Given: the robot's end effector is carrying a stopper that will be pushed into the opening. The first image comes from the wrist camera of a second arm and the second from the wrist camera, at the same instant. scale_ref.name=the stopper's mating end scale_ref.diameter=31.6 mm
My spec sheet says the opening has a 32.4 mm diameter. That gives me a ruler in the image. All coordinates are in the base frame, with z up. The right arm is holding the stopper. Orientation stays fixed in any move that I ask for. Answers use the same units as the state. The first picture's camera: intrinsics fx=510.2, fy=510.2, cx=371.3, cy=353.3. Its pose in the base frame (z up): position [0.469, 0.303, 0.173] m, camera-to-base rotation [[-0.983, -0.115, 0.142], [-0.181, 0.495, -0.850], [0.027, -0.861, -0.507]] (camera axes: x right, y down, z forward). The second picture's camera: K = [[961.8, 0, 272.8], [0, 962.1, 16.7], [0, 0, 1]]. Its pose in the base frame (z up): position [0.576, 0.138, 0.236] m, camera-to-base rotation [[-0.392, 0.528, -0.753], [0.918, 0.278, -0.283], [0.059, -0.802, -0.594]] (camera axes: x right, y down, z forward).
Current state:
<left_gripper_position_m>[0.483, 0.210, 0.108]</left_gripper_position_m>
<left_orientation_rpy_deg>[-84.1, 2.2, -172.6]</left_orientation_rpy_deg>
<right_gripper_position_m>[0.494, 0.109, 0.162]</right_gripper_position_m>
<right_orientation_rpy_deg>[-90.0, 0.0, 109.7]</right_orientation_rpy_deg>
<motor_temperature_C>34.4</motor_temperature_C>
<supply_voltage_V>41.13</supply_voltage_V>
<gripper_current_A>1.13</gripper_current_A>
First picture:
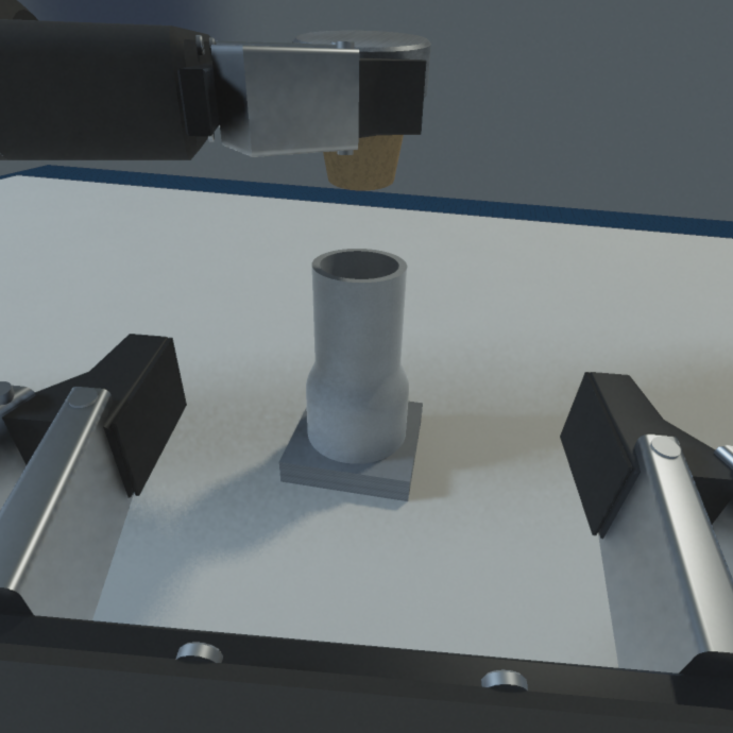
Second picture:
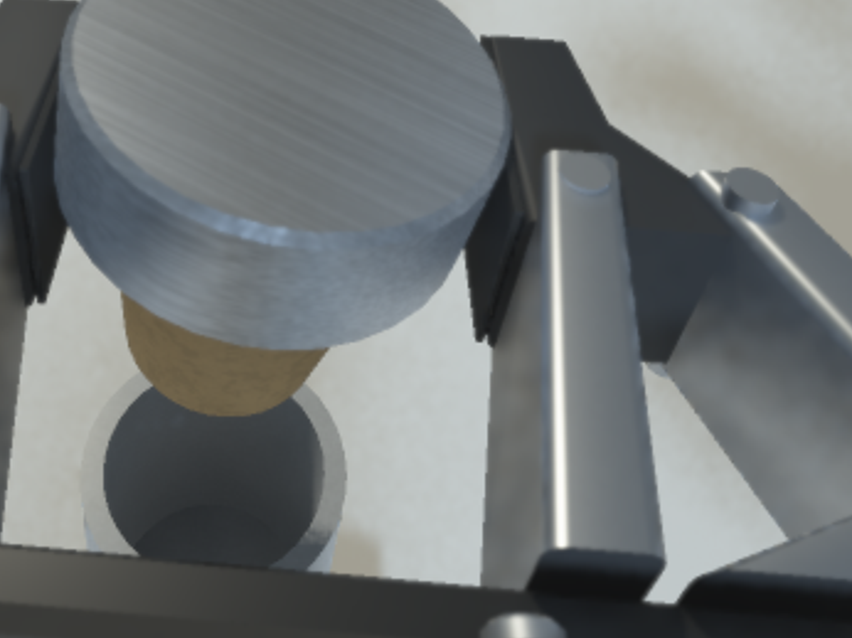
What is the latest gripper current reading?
1.13 A
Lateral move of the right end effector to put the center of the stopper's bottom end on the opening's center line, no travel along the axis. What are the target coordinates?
[0.494, 0.109, 0.162]
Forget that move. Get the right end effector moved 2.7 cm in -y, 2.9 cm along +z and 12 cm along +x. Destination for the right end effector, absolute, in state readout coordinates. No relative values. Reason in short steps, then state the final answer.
Now at [0.494, 0.109, 0.162]
Move by [0.120, -0.027, 0.029]
x: 0.494 + 0.120 = 0.614
y: 0.109 - 0.027 = 0.082
z: 0.162 + 0.029 = 0.191
Answer: [0.614, 0.082, 0.191]
